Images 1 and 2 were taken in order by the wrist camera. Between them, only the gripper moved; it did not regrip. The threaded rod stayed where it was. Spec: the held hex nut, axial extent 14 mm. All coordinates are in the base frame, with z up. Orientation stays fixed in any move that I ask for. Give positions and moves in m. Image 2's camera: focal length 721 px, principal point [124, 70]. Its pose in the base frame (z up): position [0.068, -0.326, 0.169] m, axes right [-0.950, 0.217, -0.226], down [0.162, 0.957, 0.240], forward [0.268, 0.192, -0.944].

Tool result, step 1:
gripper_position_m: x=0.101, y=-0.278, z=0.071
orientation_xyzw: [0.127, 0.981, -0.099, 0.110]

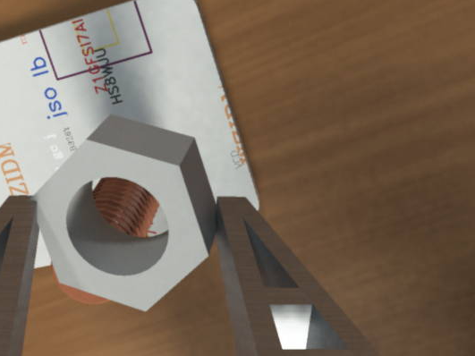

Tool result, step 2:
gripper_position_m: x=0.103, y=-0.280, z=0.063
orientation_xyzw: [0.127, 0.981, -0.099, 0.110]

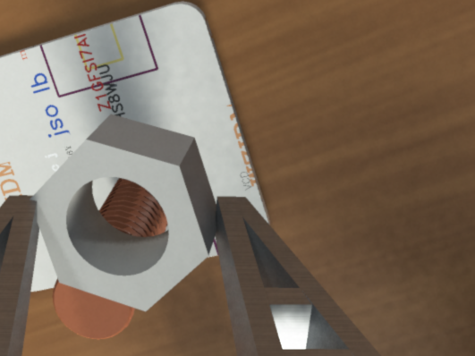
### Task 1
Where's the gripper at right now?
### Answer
x=0.103, y=-0.280, z=0.063
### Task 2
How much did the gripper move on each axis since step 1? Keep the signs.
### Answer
x=0.002, y=-0.002, z=-0.008
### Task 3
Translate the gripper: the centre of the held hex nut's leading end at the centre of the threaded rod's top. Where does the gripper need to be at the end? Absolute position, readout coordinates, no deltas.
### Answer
x=0.117, y=-0.259, z=0.062
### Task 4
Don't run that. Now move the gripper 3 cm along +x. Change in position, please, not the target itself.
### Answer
x=0.030, y=0.000, z=0.000
